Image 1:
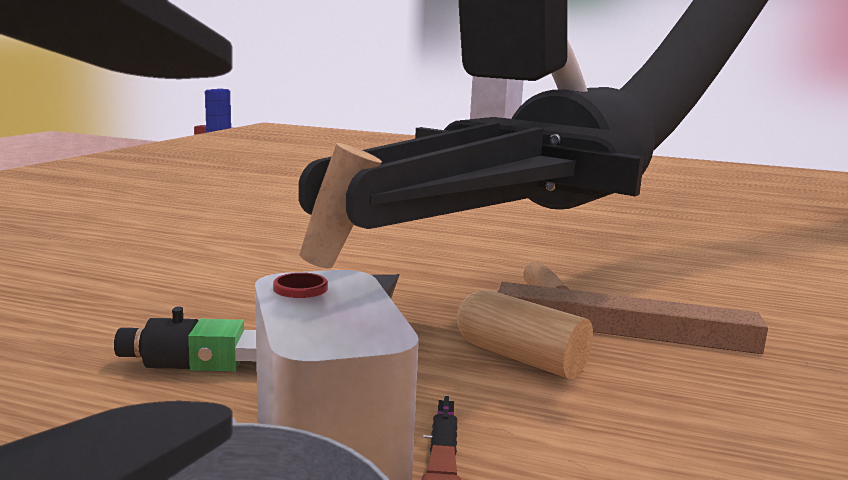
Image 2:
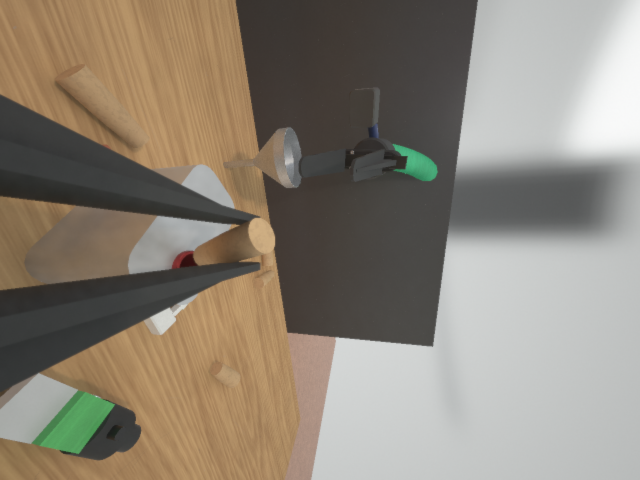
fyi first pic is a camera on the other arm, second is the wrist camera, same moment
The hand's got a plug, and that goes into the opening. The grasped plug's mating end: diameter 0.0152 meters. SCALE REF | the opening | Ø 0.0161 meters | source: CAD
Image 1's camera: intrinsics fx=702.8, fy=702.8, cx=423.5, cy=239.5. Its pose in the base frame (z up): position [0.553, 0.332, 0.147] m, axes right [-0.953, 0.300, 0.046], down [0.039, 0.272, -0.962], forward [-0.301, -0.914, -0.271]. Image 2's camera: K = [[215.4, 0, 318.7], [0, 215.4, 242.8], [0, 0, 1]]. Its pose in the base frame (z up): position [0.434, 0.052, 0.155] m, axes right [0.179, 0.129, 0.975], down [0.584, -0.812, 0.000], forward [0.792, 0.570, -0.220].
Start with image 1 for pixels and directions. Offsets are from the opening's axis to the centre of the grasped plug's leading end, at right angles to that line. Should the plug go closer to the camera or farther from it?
Farther
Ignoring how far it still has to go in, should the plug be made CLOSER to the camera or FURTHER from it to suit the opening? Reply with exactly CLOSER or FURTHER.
FURTHER
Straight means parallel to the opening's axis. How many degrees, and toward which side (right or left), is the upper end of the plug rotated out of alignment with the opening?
20° to the right
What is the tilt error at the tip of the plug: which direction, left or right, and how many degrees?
Left, 20°
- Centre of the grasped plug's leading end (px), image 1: (316, 260)
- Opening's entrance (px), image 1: (300, 280)
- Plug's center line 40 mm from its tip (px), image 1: (359, 152)
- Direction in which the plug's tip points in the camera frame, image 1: [-0.39, 0.90, 0.21]
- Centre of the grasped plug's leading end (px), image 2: (204, 256)
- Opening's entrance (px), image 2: (192, 268)
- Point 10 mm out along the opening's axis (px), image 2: (208, 269)
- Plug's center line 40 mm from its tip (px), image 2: (262, 235)
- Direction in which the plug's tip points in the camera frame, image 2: [-0.86, 0.25, 0.44]
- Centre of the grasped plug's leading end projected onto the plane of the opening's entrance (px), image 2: (190, 256)
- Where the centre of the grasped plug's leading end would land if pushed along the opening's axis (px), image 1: (316, 284)
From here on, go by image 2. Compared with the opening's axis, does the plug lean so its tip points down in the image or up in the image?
Down
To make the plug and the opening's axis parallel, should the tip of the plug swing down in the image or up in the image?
Up
